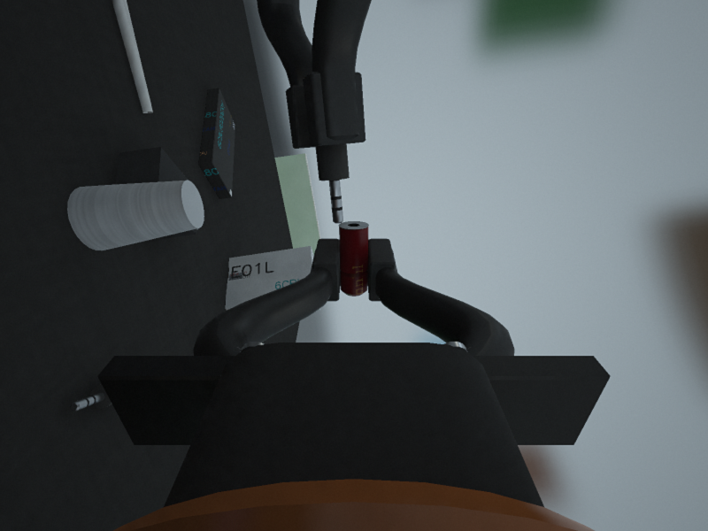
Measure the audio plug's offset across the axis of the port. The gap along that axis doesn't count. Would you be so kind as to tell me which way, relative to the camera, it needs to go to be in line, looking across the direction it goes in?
Toward the camera
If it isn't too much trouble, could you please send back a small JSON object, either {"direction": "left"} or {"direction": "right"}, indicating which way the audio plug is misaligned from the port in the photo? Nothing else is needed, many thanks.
{"direction": "left"}
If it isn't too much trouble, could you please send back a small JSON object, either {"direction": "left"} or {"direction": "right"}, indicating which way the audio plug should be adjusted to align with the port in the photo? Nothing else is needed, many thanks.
{"direction": "right"}
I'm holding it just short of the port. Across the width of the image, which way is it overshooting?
To the left.
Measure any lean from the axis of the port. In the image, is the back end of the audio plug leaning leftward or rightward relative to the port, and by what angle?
Leftward, 4°
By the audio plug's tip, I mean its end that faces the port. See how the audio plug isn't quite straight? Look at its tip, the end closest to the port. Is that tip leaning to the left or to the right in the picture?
Right
